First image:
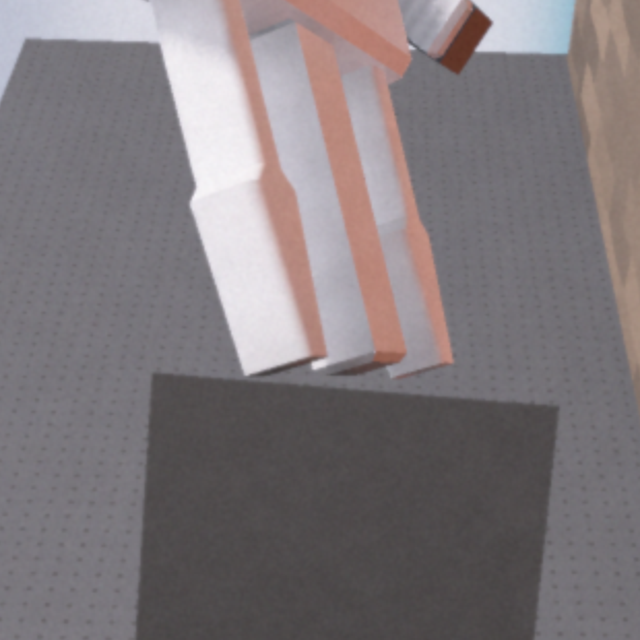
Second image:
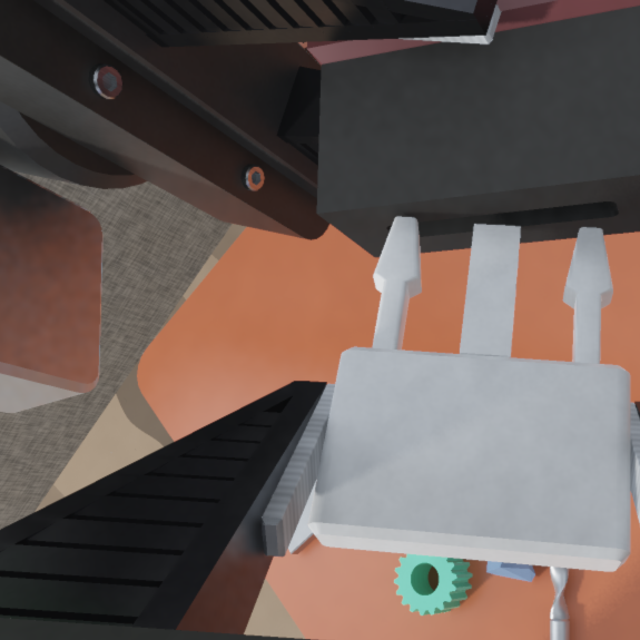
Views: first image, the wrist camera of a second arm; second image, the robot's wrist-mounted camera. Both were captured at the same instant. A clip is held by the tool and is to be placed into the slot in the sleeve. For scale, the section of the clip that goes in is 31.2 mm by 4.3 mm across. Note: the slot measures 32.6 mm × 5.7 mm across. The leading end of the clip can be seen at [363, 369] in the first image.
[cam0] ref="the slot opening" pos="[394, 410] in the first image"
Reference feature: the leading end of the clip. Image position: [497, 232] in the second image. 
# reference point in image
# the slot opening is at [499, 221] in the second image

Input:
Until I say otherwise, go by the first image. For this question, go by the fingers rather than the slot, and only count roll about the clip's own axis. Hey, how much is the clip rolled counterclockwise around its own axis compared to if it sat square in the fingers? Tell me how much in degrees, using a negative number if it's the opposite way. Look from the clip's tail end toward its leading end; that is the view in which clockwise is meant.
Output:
2
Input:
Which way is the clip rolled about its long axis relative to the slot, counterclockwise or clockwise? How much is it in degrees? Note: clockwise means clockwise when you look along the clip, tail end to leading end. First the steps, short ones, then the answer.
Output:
Across its leading end, its midline runs from [333, 377] to [393, 359]
Matched to the slot, that would run from [331, 377] to [395, 360]
So it's rolled about 14° clockwise
Answer: Clockwise, 14°
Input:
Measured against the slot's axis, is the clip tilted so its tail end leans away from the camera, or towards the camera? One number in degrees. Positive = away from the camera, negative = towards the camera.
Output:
2
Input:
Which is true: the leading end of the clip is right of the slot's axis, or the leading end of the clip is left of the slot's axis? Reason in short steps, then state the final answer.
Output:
Leading end at [363, 369], slot at [394, 410]
Gap along the axis ≈ 2.5 mm
Pushed straight in, it lands at [359, 408]
Its miss has a component of 34.5 px left
Scale that way ≈ 15.54 px/mm
Offset = 34.5 / 15.54 = 2.2 mm
Answer: Left
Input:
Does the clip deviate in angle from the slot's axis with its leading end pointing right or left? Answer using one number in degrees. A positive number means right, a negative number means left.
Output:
19
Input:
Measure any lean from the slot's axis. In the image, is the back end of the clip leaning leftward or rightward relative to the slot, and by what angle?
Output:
Leftward, 19°
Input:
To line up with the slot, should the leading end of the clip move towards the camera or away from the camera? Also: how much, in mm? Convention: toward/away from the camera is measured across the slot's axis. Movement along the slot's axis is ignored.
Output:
Towards, 0.6 mm
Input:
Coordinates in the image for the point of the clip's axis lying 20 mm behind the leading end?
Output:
[285, 53]
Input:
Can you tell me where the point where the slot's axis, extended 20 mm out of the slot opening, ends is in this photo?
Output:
[423, 82]
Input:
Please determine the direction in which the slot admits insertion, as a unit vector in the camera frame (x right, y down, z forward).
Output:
[-0.09, 0.98, 0.16]
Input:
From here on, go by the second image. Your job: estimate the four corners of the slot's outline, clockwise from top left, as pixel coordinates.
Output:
[383, 226], [615, 200], [619, 216], [398, 239]
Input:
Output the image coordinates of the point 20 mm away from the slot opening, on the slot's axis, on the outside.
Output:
[499, 361]
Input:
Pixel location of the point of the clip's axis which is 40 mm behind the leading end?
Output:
[470, 514]
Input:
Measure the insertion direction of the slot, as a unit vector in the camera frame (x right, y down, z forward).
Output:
[0.00, -0.99, 0.13]
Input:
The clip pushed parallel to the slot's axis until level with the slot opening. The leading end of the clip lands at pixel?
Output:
[497, 215]
